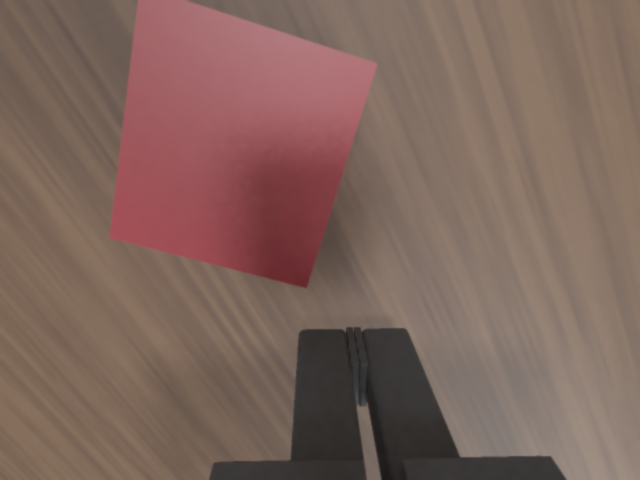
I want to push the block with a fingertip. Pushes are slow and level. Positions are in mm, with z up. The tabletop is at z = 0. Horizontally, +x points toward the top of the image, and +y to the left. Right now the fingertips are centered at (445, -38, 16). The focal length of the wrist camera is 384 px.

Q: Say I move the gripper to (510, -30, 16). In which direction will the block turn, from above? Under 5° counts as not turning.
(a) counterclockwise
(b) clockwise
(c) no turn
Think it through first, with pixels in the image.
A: The push goes from (352, 345) to (325, 89).
In the image, it goes mostly up.
The center of mass is at (248, 147).
The push's line passes right of the center of mass.
Pushing up, right of the center of mass, turns it counterclockwise.
Answer: a
